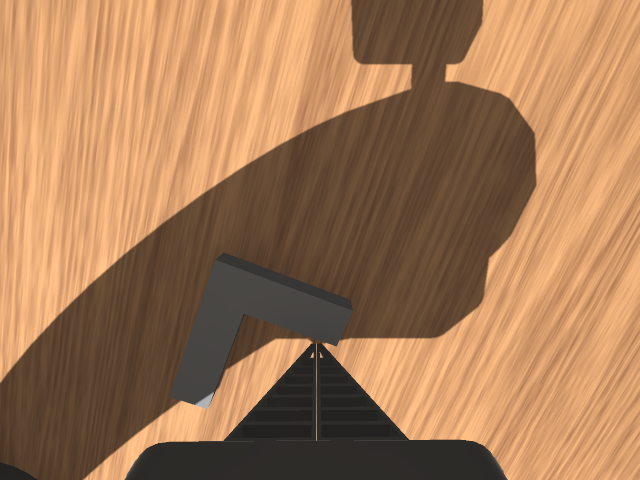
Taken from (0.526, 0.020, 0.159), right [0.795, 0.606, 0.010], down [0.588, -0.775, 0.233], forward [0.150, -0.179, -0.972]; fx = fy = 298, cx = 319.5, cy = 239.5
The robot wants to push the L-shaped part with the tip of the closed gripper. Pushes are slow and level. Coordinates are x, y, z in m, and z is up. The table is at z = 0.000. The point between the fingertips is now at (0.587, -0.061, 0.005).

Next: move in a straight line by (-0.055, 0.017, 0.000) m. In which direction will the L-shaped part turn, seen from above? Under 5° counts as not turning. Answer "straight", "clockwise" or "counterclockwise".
counterclockwise

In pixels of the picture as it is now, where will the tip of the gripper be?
(254, 270)

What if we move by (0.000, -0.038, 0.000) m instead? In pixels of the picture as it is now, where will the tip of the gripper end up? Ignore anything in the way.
(278, 391)

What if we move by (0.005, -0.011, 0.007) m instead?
(311, 372)

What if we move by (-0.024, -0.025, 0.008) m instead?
(256, 363)

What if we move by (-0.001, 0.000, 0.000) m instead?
(315, 346)
